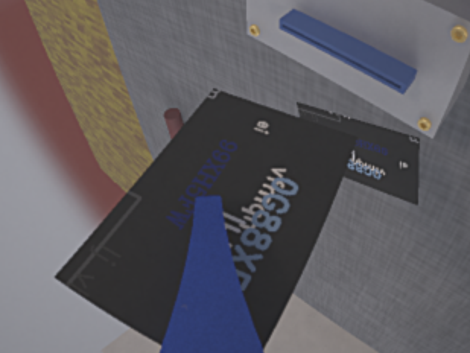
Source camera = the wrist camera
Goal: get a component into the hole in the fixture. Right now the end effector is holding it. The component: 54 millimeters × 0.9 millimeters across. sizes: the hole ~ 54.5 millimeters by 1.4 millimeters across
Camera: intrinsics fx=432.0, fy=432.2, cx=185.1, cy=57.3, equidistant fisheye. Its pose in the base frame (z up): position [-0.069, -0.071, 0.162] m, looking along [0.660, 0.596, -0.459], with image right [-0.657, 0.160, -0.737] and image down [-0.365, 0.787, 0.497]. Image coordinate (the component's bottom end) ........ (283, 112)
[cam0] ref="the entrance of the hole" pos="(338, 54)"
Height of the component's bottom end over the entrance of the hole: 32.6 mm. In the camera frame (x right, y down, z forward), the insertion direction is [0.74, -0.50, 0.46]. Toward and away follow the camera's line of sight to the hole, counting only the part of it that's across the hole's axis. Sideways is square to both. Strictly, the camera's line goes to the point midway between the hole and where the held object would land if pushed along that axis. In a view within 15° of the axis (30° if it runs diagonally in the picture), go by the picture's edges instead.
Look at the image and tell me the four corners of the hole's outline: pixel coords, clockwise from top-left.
(284, 25), (399, 85), (398, 88), (284, 27)

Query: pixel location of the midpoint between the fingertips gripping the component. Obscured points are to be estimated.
(209, 207)

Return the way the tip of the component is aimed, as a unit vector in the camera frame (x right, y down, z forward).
[0.51, -0.53, 0.68]

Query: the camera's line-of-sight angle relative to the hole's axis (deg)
46°

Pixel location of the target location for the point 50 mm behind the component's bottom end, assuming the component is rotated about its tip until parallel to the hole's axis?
(174, 206)

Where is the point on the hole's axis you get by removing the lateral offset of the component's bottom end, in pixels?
(286, 102)

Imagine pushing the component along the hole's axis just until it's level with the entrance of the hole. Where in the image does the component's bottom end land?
(335, 64)

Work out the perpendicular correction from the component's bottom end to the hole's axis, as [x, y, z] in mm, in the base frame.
[-1.2, -5.3, 0.0]

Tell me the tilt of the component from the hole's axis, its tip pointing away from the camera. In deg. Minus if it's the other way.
13

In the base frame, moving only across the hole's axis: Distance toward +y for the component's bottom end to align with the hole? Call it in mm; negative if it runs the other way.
-5.3

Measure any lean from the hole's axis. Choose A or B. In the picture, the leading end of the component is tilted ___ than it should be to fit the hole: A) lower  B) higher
B

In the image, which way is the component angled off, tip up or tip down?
Tip up

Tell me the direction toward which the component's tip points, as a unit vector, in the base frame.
[0.30, 0.07, -0.95]

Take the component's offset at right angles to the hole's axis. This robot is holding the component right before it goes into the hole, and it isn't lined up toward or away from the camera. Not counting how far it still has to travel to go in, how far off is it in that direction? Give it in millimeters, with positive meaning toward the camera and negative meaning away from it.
-5.2 mm

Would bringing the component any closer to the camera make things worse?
No

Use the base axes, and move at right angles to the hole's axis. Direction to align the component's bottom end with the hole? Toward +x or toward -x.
-x

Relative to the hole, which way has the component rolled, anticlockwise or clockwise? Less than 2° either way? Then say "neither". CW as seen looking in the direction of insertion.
neither
